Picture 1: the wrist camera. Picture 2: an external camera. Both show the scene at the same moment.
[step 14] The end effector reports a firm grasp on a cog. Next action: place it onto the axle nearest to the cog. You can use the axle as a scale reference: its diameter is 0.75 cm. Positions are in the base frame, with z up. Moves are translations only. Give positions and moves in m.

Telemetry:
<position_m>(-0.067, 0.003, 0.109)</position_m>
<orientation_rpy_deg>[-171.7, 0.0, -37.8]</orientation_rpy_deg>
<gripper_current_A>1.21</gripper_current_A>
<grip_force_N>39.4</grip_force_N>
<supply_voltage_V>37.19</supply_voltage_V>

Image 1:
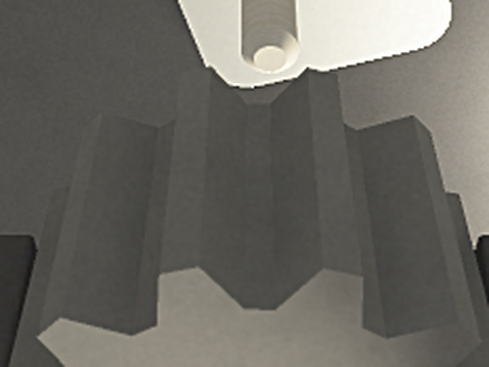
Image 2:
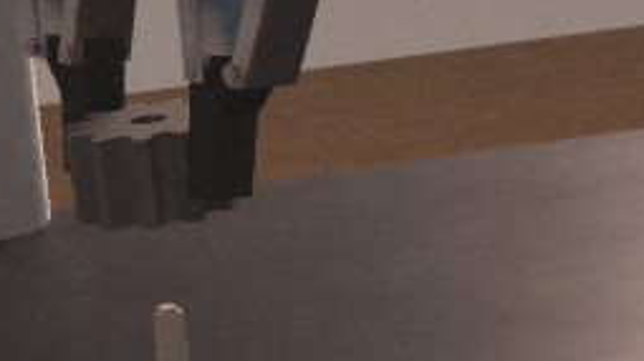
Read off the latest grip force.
39.4 N

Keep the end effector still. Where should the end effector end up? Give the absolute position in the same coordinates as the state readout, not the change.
(-0.067, 0.003, 0.109)
